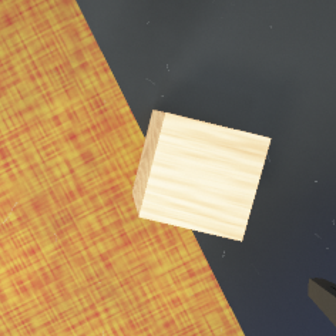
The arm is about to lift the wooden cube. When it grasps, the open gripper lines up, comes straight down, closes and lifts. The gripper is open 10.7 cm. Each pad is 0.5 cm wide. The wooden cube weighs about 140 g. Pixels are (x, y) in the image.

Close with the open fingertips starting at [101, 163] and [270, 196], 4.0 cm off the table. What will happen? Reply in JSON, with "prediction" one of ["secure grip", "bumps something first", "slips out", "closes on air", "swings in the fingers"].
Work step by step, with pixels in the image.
Way in: clear.
The fingers overlap it by 2.1 cm from their tips.
Width at the pads: 6.1 cm
Once gripped, the pads press on it head-on.
Weight: about 140 g
Center of mass: [192, 168], 0.7 cm horizontally from the middle of where it's gripped
The pads can hold that.
Answer: {"prediction": "secure grip"}
